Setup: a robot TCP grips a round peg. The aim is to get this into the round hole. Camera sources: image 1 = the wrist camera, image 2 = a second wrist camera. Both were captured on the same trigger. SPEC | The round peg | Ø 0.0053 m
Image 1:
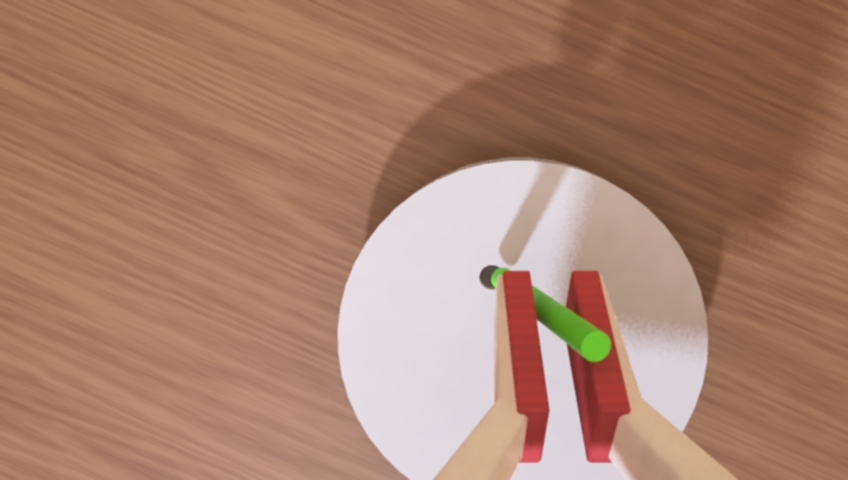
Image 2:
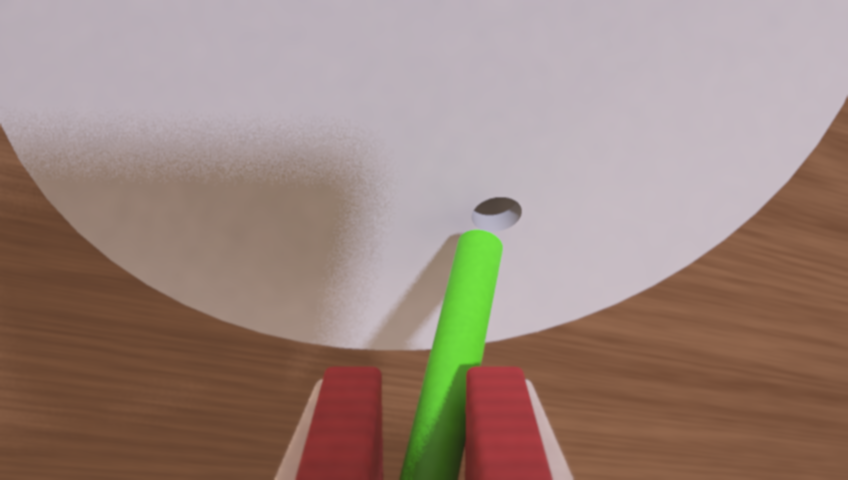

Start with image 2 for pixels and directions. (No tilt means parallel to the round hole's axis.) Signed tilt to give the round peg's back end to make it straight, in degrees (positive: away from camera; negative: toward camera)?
+5°

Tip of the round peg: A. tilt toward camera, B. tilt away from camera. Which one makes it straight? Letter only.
A

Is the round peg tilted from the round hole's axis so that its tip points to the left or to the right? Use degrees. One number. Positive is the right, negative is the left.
17

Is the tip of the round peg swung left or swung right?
It's swung right.

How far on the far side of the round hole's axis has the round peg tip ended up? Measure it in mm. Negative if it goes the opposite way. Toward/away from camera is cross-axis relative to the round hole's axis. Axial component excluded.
0

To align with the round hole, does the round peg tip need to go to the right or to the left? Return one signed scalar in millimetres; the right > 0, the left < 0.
3

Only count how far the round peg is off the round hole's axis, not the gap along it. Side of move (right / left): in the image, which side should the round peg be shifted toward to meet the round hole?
Right
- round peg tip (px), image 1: x=502, y=278
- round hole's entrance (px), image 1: x=491, y=277
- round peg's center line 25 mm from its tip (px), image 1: x=539, y=305
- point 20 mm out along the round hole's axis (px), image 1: x=490, y=295
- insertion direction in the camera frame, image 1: [0.10, -0.15, 0.98]
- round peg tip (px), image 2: x=480, y=245
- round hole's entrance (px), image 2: x=496, y=214
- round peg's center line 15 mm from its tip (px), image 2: x=457, y=349
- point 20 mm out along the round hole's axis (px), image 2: x=526, y=355
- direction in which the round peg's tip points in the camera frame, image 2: [0.21, -0.72, 0.67]
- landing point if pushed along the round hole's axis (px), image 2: x=475, y=219
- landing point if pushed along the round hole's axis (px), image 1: x=502, y=275

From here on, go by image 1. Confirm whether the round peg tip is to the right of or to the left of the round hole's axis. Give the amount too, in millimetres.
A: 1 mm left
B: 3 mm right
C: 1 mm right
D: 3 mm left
B
